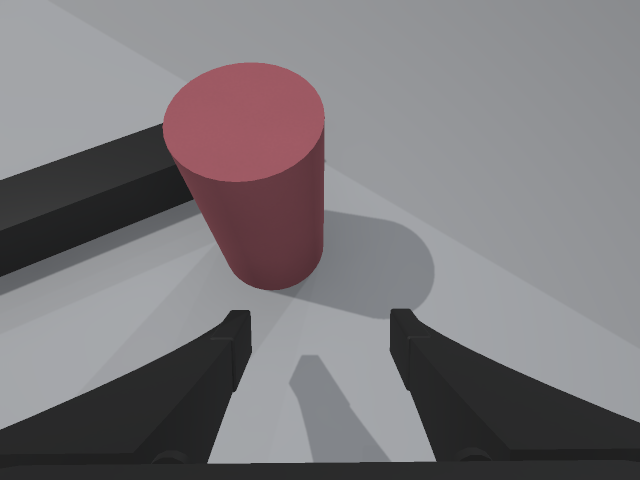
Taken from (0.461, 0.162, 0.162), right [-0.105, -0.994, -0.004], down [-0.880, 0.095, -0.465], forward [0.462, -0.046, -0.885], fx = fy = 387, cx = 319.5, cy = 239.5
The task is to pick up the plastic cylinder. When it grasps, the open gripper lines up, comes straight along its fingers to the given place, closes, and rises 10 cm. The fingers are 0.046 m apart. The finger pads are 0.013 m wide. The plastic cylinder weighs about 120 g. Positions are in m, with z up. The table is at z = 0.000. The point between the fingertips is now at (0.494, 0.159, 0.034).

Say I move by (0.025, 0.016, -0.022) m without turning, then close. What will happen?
A finger catches its edge, and pushes it aside.

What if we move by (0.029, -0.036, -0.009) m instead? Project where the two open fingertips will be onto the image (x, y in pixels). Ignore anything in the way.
(346, 254) and (463, 252)

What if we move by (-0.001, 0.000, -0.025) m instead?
(261, 351) and (380, 349)
